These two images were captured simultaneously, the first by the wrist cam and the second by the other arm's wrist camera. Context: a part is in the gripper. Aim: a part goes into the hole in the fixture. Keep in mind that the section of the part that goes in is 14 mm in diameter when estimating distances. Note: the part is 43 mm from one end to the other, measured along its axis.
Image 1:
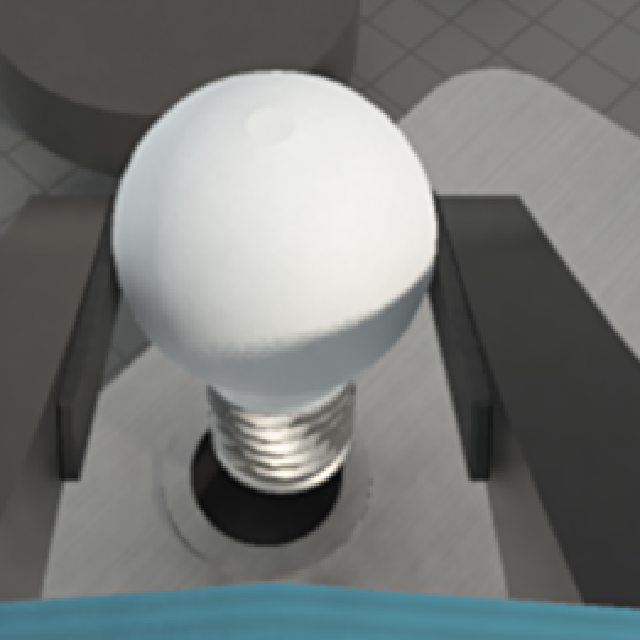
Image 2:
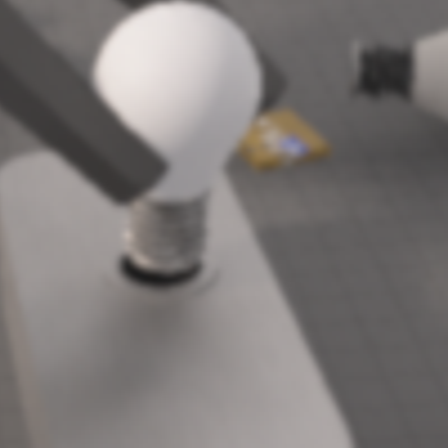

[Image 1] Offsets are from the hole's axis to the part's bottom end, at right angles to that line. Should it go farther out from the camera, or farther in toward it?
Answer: Farther in toward the camera, 2.2 mm.
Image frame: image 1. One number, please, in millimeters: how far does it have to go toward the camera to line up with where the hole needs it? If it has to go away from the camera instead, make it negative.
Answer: +2.2 mm
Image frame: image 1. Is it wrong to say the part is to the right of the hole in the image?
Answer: No
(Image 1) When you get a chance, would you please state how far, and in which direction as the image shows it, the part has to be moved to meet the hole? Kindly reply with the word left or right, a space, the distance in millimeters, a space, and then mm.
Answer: left 1.5 mm
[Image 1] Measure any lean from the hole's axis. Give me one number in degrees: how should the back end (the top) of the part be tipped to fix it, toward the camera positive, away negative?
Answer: +2°
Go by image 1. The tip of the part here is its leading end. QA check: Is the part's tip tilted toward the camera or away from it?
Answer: The tip is tilted 2° toward the camera.
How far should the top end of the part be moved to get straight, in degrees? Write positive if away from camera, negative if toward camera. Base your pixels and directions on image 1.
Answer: -2°
